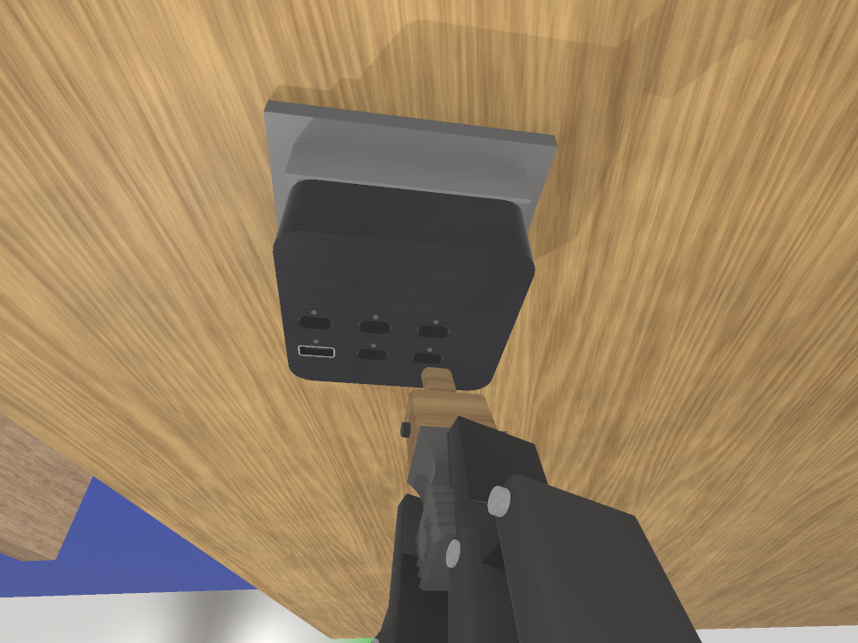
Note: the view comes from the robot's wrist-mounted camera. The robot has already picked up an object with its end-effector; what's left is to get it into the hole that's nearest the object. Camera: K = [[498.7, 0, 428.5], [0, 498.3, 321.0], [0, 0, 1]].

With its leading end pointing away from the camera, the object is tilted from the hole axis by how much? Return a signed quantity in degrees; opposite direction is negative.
+20
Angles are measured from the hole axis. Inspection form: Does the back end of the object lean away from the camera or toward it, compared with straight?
The back end leans 20° toward the camera.
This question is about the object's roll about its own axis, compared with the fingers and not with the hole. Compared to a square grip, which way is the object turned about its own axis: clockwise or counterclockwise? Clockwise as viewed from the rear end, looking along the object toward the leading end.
Counterclockwise
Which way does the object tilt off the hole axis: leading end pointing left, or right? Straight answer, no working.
Left
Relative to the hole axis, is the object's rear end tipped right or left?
Right
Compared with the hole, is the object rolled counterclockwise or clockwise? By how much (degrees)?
5° clockwise
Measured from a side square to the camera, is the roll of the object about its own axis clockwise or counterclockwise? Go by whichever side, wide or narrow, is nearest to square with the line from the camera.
Clockwise
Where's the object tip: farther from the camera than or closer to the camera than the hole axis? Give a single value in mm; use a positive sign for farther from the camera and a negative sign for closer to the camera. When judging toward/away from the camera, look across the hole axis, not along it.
-1.3
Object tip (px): (436, 374)
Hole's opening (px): (433, 333)
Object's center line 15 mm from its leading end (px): (442, 401)
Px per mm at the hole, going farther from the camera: 1.7
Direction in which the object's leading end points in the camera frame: [-0.13, -0.49, 0.86]
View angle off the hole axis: 51°
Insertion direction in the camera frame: [-0.01, -0.76, 0.65]
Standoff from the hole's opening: 19.2 mm
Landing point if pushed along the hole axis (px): (435, 330)
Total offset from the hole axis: 1.5 mm
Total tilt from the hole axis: 21°
